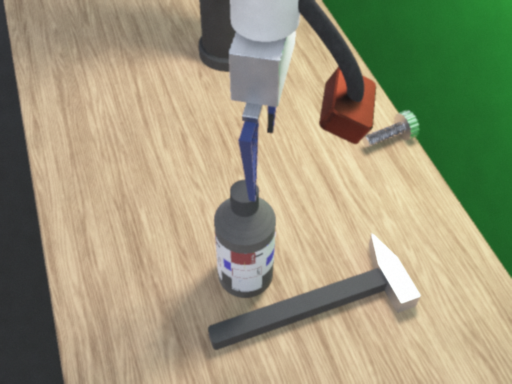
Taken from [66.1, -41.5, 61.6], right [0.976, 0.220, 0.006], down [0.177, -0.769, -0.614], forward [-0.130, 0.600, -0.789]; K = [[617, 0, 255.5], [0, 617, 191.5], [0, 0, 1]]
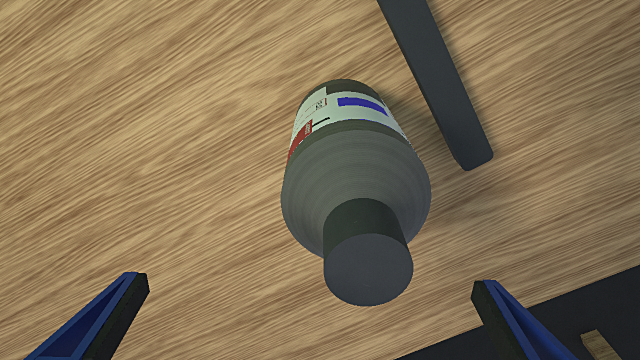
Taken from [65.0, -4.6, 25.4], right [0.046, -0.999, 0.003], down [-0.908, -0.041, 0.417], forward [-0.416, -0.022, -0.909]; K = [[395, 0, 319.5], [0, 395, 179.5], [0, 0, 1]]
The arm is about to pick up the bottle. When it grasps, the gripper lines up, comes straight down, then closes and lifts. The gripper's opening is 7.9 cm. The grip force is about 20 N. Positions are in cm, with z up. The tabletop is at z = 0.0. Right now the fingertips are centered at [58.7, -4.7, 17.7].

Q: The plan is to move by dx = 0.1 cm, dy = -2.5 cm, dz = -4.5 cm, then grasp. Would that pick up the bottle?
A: No
